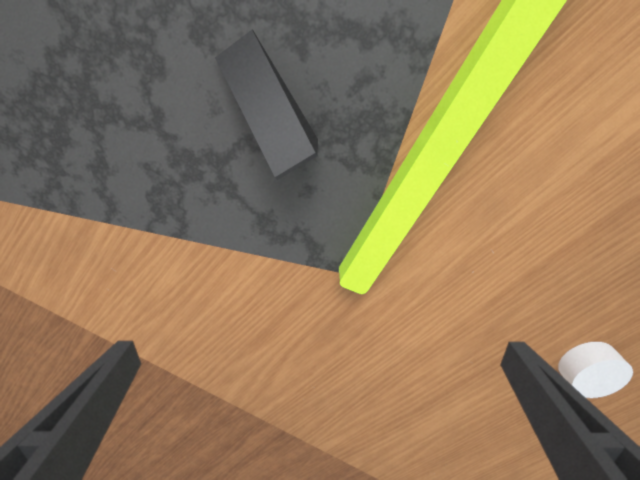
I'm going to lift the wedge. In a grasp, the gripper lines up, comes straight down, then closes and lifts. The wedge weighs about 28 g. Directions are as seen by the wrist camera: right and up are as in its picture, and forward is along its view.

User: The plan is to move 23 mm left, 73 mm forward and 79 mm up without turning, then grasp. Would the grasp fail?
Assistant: Yes.

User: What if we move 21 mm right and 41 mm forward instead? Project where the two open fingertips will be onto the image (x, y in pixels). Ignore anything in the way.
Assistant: [254, 315] and [500, 316]

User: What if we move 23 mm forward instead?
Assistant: [176, 327] and [463, 328]

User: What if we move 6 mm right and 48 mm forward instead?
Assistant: [219, 311] and [451, 311]
